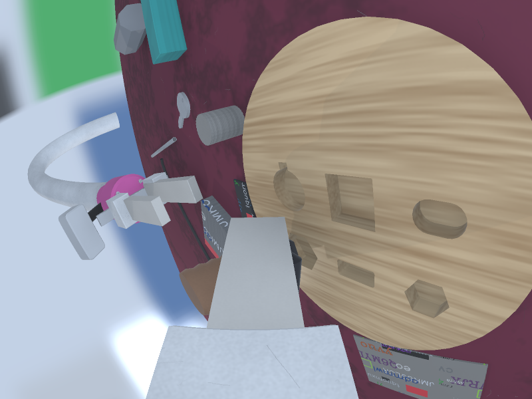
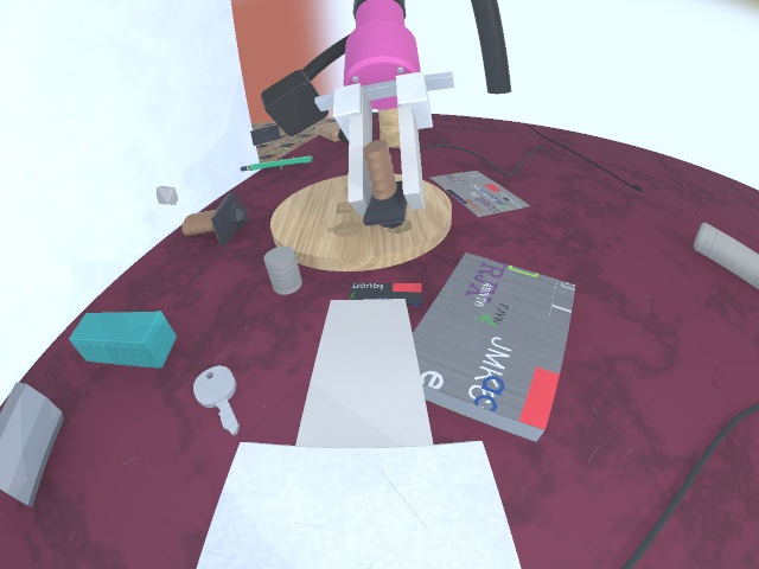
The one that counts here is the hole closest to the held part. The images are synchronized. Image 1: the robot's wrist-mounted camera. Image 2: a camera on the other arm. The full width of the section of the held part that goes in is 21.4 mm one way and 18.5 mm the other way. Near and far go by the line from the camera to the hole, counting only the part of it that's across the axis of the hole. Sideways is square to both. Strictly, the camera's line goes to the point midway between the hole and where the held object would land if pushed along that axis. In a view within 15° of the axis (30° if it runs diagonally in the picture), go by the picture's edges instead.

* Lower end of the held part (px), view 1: [289, 248]
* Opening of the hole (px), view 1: [301, 251]
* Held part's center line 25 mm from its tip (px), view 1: [248, 267]
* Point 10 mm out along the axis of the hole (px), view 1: [287, 261]
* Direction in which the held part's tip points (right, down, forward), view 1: [0.79, -0.25, 0.57]
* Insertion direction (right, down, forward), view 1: [0.76, -0.39, 0.52]
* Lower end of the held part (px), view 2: [393, 223]
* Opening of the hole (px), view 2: [397, 225]
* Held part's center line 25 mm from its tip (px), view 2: [385, 189]
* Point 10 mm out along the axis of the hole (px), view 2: [396, 212]
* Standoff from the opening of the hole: 3.9 mm
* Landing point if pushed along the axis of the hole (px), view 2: [393, 228]
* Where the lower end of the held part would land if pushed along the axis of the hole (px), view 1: [294, 244]
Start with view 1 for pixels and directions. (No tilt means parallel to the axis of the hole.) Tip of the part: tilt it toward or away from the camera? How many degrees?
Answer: Toward, 6°
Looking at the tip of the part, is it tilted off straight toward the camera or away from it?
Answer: Away
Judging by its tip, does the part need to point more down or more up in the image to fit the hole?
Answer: up
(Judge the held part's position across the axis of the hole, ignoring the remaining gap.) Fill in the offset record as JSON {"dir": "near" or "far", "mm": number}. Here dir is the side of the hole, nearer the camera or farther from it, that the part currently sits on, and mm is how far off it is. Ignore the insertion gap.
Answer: {"dir": "far", "mm": 1.5}
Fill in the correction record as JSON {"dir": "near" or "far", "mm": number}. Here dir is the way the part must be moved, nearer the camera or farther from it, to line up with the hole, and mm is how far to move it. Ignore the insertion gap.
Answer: {"dir": "near", "mm": 1.5}
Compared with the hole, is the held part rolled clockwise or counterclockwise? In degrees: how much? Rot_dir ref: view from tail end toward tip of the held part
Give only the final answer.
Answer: 9° clockwise
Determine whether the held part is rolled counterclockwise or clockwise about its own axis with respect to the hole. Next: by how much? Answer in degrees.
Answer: 9° clockwise
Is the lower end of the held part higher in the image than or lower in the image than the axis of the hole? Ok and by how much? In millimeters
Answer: 4.9 mm higher
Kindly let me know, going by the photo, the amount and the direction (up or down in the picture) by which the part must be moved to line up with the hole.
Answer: Down, 4.9 mm
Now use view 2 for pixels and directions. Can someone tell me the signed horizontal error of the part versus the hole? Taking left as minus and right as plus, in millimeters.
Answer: -2.6 mm
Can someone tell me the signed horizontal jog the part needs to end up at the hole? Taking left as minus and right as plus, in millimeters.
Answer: +2.6 mm
